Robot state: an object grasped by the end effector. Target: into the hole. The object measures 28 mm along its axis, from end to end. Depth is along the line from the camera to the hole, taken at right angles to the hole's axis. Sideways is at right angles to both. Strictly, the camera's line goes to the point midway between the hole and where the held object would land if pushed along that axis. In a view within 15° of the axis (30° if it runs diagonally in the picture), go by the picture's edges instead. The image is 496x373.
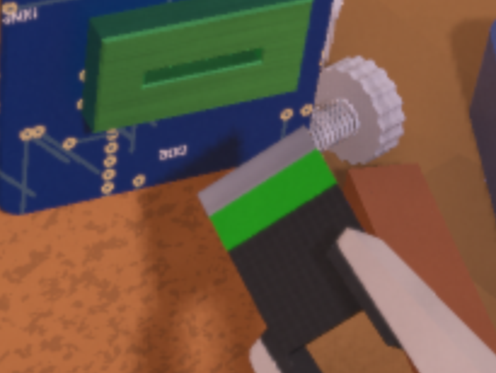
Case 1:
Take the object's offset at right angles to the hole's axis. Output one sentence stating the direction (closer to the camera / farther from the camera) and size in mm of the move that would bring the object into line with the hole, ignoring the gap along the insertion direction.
Move it 1.3 mm farther from the camera.

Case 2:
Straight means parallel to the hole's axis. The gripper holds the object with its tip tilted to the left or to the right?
The tip is tilted to the right.

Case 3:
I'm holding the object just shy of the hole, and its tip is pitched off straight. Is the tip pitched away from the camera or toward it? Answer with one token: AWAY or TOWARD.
TOWARD

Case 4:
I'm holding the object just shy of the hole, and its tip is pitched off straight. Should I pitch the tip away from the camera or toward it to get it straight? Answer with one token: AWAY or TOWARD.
AWAY

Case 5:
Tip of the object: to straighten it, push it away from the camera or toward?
Away

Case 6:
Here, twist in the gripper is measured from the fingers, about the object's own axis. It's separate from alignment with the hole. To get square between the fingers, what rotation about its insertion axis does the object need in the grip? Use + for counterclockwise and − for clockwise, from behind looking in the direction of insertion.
25°

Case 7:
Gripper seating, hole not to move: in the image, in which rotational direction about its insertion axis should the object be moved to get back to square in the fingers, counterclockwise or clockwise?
Counterclockwise

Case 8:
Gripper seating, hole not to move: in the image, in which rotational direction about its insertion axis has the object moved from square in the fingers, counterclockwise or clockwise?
Clockwise

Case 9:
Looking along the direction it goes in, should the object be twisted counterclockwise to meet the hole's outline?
No.

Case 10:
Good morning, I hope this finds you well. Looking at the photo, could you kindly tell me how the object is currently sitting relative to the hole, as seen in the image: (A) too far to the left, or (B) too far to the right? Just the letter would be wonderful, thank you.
A

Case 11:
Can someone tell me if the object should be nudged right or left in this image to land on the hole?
It should be nudged right.

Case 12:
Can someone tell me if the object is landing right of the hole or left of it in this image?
It's landing left of it.
